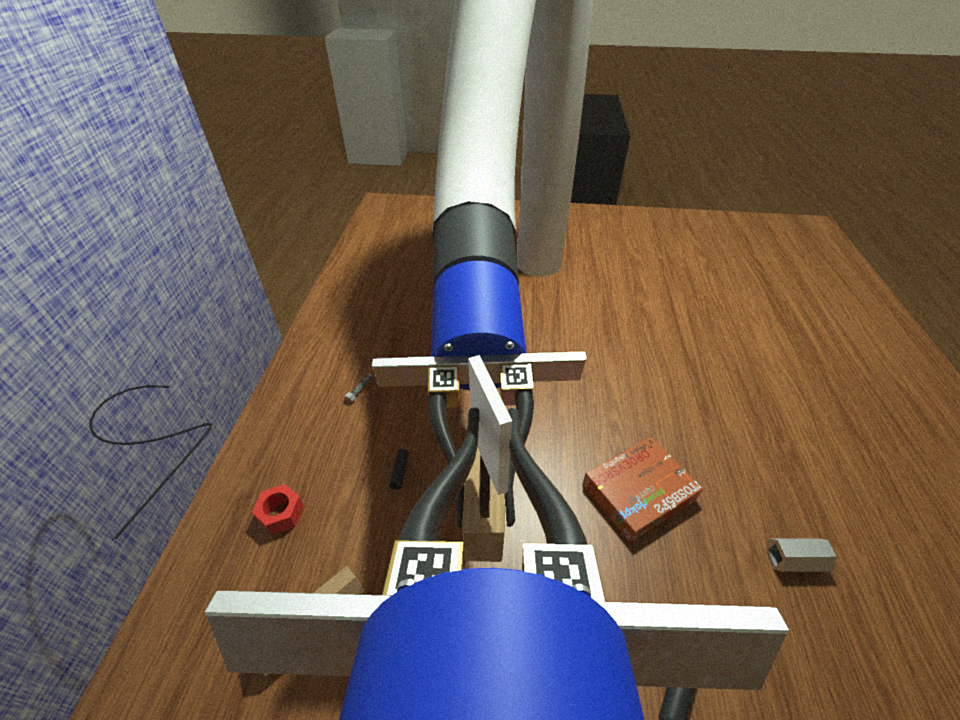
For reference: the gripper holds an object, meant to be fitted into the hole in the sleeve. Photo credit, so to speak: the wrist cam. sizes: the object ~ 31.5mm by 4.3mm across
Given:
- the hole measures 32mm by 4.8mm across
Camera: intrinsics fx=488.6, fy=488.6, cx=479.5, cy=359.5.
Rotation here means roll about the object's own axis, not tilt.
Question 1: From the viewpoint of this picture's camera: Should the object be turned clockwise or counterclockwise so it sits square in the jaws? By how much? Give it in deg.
Clockwise, 22°
